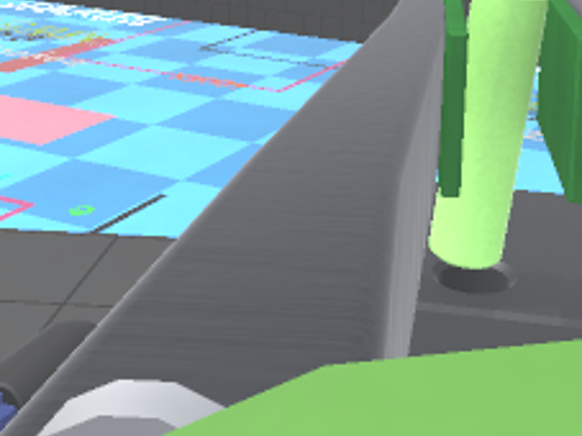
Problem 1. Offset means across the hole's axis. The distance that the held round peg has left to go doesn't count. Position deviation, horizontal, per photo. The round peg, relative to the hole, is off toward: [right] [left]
Left
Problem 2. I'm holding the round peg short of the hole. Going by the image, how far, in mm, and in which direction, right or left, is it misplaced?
2 mm, left
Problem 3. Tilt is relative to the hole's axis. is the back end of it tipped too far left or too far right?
right
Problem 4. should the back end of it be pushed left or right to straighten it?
left
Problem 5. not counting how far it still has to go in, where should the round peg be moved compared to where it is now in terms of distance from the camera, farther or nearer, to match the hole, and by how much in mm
farther, 6 mm
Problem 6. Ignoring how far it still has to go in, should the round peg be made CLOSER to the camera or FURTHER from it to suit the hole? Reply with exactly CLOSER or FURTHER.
FURTHER
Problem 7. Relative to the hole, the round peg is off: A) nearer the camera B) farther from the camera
A
